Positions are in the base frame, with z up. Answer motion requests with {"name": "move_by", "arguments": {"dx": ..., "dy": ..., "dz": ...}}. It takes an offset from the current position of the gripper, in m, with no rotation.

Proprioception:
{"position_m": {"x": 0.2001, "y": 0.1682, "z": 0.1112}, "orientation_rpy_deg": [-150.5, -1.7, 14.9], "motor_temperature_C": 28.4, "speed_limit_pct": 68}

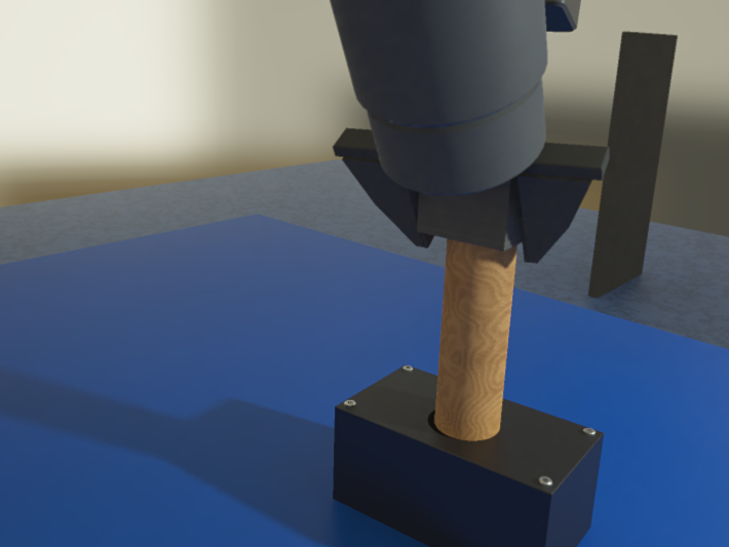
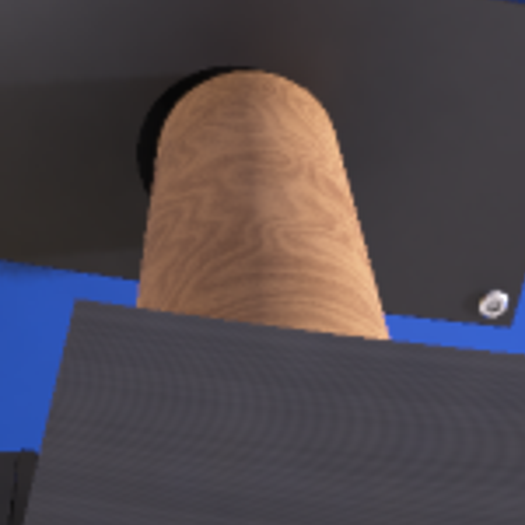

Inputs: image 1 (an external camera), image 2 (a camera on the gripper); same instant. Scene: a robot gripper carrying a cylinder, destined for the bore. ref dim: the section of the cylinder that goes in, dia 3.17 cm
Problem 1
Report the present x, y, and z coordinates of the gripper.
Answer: {"x": 0.2001, "y": 0.1682, "z": 0.1112}
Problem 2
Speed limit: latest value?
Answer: 68%
